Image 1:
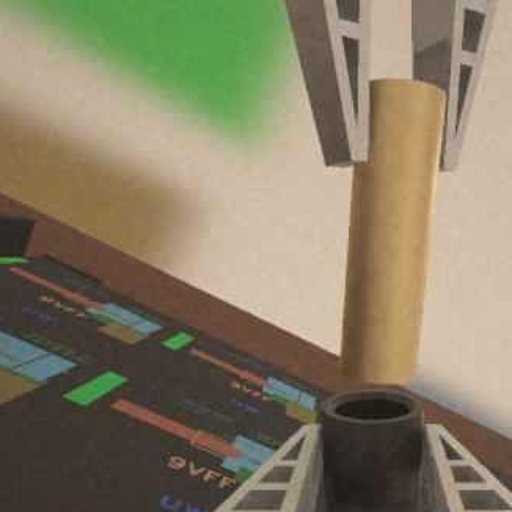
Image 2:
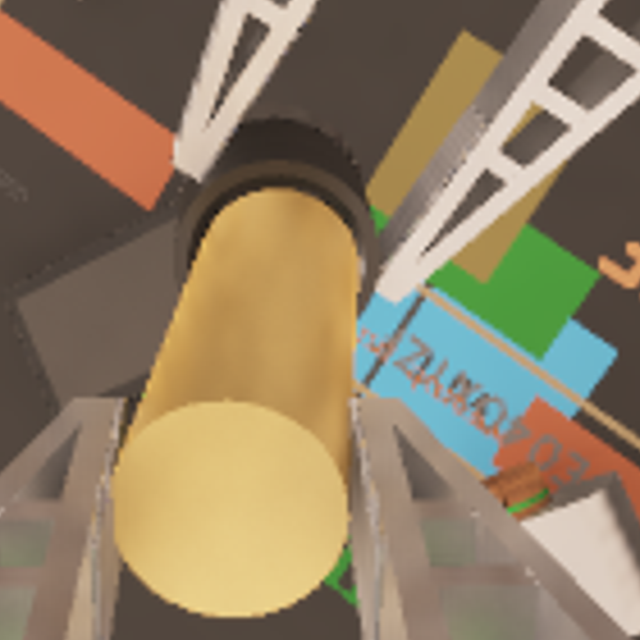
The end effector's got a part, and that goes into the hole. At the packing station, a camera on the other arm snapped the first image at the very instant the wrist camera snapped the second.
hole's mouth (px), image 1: [372, 404]
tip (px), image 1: [377, 374]
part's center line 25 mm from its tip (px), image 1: [384, 294]
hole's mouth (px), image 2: [277, 261]
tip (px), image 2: [278, 266]
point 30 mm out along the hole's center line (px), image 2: [282, 329]
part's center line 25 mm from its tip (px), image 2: [267, 323]
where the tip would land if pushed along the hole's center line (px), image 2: [276, 243]
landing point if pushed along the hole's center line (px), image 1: [377, 407]
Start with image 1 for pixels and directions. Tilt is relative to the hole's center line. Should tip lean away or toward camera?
away
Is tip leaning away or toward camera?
toward
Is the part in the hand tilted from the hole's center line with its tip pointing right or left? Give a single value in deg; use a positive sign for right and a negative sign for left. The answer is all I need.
-5
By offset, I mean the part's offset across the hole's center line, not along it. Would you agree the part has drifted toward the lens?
Yes
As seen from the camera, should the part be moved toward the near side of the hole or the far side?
far
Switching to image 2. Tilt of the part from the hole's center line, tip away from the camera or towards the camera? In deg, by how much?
1° away
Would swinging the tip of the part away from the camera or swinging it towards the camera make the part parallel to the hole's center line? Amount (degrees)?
1° towards
